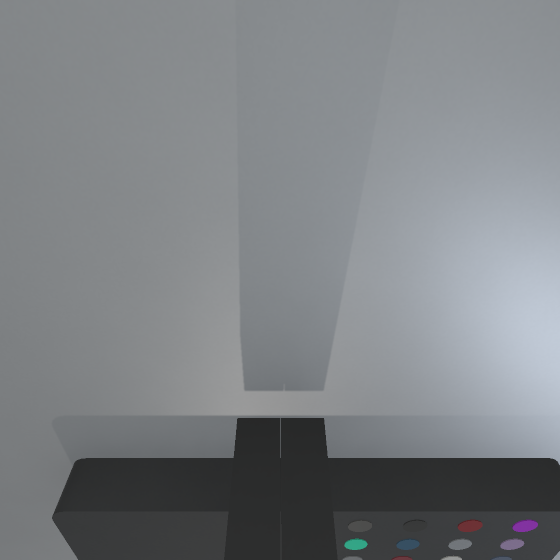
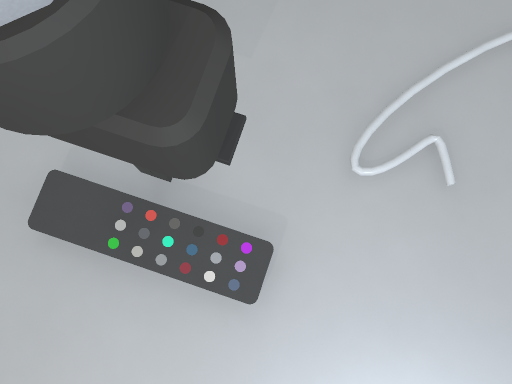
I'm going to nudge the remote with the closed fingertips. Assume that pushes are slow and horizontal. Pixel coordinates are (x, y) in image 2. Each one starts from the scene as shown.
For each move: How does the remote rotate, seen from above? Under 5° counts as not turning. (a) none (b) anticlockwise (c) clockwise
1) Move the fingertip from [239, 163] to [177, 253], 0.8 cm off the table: c
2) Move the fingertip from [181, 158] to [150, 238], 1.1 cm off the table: a
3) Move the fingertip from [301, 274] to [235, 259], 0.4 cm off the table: a
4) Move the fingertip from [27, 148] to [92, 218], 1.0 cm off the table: b
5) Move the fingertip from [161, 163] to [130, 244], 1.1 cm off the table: b
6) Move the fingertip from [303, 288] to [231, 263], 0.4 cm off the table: a
